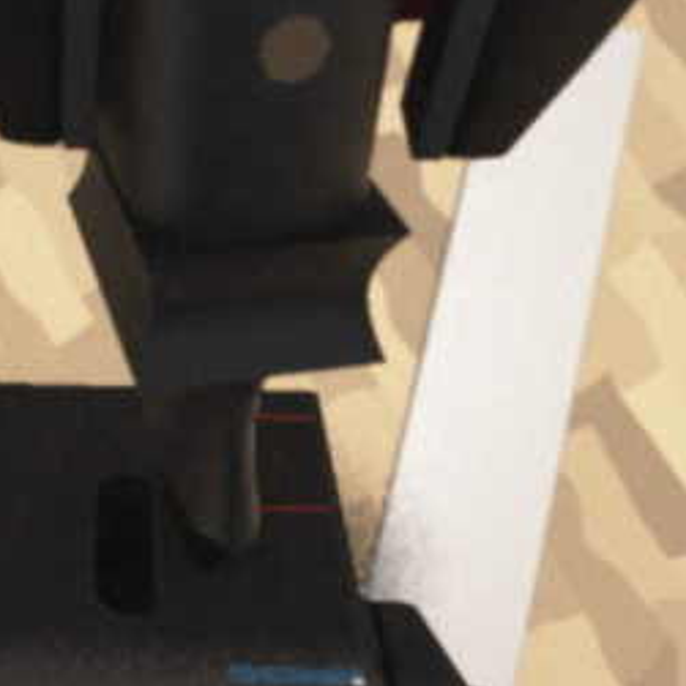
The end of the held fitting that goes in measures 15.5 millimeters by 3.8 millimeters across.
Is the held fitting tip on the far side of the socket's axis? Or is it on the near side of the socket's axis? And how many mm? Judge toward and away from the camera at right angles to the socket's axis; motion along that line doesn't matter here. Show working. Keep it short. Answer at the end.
Leading end at x=191, y=525, socket at x=127, y=540
Gap along the axis ≈ 0.3 mm
Pushed straight in, it lands at x=191, y=528
Its miss has a component of 18.8 px to the far side
Scale that way ≈ 7.82 px/mm
Offset = 18.8 / 7.82 = 2.4 mm
Answer: 2.4 mm to the far side

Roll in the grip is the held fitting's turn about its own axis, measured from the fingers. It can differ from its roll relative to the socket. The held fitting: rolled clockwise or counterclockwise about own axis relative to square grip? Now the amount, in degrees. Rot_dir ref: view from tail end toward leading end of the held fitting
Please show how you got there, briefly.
Across its leading end, its midline runs from x=176, y=528 to x=206, y=523
Square in the fingers, that would run from x=176, y=525 to x=207, y=526
So it's rolled about 12° counterclockwise
Answer: 12° counterclockwise

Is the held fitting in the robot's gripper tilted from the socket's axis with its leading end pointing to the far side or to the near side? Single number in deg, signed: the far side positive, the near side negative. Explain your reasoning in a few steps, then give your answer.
Leading end at x=191, y=525
30 mm back along its center line: x=213, y=254
If it were straight, that would be at x=221, y=258
The difference has a component of 3.6 px to the far side
At about 7.1 px/mm, that's 3.6 / 7.1 = 0.5 mm
Its tail end leans asin(0.5 / 30) = 1° that way, so its leading end points to the near side
Answer: -1

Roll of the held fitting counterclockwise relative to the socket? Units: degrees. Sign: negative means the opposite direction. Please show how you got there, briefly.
Across its leading end, its midline runs from x=176, y=528 to x=206, y=523
Matched to the socket, that would run from x=176, y=525 to x=207, y=526
So it's rolled about 12° counterclockwise
Answer: 12

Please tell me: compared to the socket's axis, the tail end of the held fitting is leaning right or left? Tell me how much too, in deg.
1° left

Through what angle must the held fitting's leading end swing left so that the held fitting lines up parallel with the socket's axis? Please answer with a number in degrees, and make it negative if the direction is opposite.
1

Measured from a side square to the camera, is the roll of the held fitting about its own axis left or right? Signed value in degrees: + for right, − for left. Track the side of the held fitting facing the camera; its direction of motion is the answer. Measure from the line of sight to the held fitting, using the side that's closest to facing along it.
18

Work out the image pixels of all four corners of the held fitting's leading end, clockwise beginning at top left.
x=161, y=486, x=190, y=482, x=223, y=568, x=192, y=573

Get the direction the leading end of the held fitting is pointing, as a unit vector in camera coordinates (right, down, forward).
[0.00, 0.78, 0.63]

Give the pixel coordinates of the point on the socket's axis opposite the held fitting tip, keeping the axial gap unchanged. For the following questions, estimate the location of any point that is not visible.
x=127, y=538
